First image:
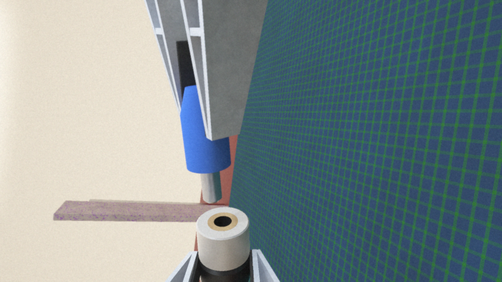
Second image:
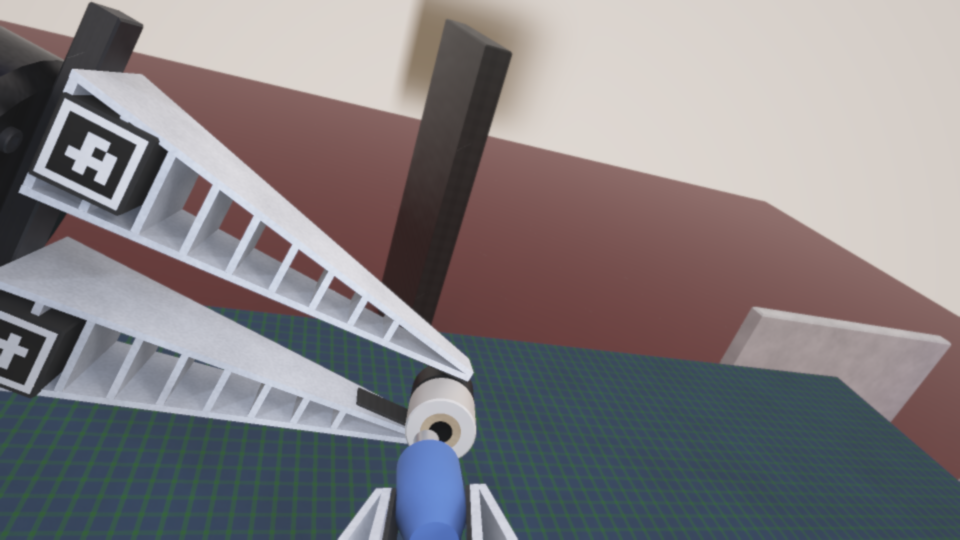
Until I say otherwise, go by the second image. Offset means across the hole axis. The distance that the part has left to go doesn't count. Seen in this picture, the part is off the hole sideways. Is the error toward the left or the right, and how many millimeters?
Toward the left, 3.1 mm

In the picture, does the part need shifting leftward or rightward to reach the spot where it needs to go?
It needs shifting rightward.

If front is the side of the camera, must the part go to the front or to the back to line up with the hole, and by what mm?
To the back, 4.0 mm.

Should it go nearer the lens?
No

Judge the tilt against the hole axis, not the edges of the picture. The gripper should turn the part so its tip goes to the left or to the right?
So the tip goes to the right.

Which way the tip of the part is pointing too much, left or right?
It points too much to the left.
